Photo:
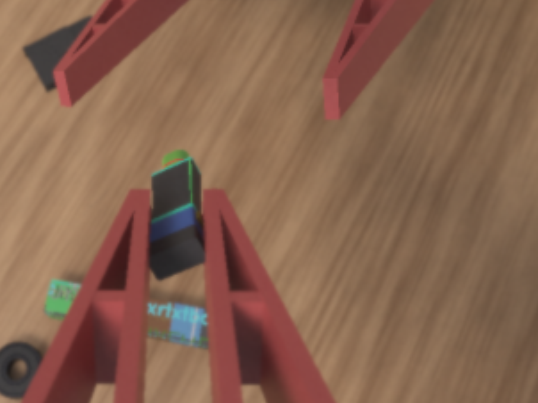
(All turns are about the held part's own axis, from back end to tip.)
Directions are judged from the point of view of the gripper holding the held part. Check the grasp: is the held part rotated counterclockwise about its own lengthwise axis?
Yes
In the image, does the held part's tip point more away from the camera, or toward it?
Away
